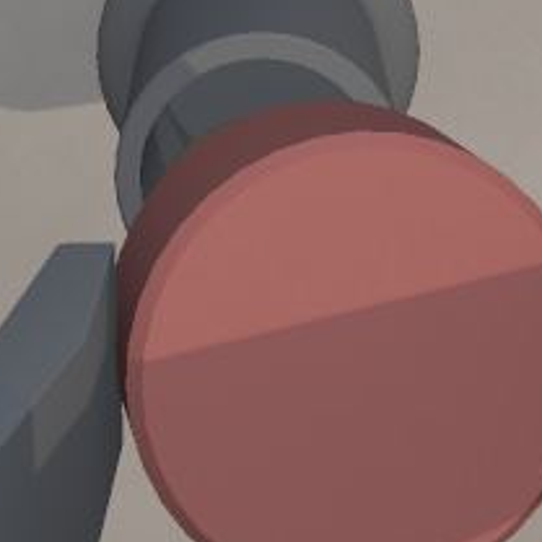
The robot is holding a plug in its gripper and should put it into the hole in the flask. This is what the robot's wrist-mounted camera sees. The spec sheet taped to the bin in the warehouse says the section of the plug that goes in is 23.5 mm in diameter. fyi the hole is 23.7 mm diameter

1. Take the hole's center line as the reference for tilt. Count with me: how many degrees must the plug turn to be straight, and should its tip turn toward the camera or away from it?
6.1 degrees, toward the camera.
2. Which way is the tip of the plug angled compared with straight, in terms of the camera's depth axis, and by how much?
Away from the camera, 6.1°
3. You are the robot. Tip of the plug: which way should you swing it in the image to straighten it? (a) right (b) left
a
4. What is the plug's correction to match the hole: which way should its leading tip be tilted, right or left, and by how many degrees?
Right, 8.8 degrees
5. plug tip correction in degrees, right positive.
8.8
